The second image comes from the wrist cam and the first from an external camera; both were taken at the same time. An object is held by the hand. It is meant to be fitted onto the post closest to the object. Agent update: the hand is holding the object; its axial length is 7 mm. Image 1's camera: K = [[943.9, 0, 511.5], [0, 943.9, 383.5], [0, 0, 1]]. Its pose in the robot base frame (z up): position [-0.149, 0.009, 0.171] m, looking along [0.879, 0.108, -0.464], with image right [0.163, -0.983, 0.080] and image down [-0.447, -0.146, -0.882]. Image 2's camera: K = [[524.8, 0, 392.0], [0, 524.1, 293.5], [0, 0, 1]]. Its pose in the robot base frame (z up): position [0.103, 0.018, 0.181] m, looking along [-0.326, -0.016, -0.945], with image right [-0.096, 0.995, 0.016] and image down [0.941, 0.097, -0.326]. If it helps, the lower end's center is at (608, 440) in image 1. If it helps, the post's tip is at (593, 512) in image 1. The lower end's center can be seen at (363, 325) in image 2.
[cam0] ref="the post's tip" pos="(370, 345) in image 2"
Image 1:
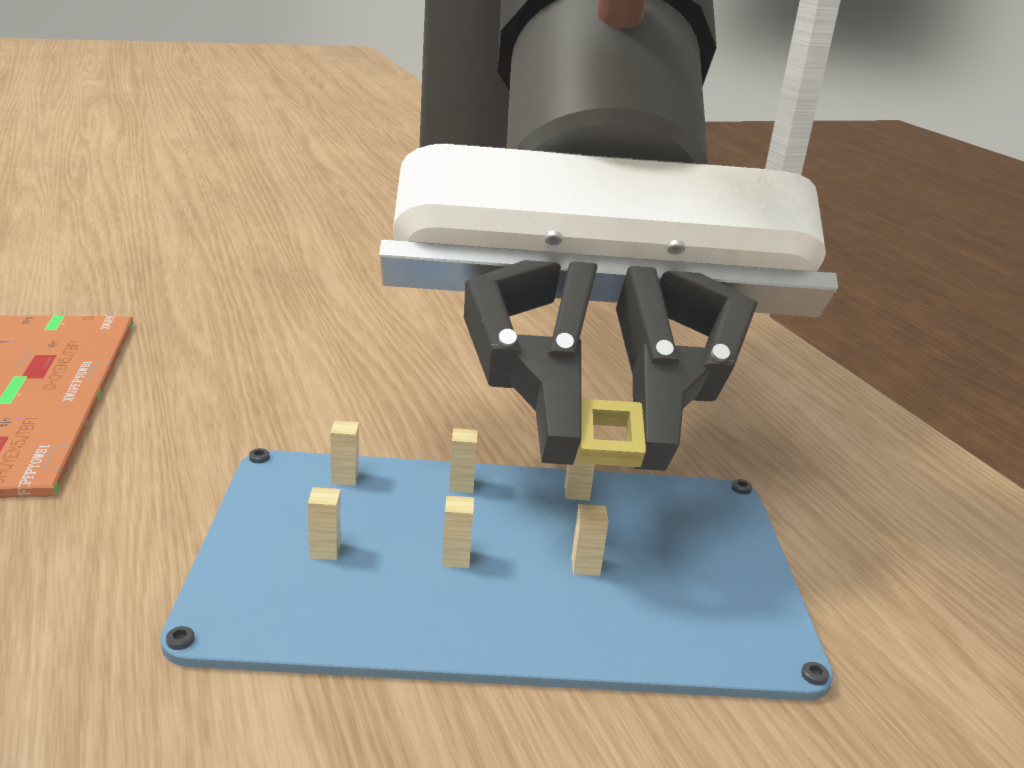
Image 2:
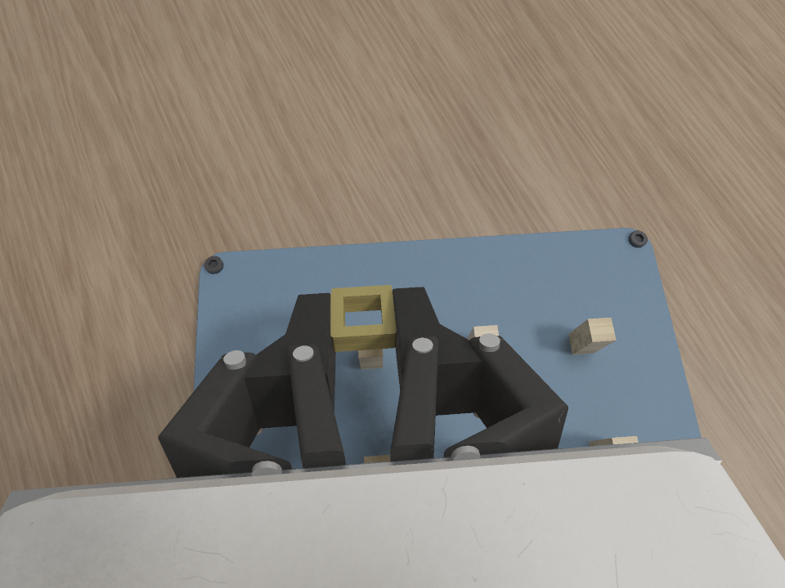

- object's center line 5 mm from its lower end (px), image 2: (362, 314)
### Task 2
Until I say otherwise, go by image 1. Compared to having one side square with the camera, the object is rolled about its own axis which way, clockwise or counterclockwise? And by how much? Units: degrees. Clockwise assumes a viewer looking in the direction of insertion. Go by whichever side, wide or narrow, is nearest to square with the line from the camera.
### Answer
13° counterclockwise
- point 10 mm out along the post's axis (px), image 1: (597, 482)
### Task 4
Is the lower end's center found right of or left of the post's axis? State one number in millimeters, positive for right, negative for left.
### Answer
1.2
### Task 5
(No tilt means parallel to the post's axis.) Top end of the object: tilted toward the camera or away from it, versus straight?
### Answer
Toward
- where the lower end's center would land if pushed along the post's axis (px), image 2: (366, 345)
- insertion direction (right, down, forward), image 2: [-0.02, 0.33, 0.95]
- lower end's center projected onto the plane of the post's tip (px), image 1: (597, 513)
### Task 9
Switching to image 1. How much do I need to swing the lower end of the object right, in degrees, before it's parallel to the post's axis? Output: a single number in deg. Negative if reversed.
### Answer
3
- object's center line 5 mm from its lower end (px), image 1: (611, 428)
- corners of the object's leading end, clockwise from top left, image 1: (576, 414), (637, 418), (641, 467), (578, 464)
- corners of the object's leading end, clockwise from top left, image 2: (333, 304), (391, 300), (396, 348), (333, 352)
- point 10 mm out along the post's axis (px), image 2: (369, 337)
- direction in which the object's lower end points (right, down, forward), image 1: [-0.07, 0.65, 0.76]
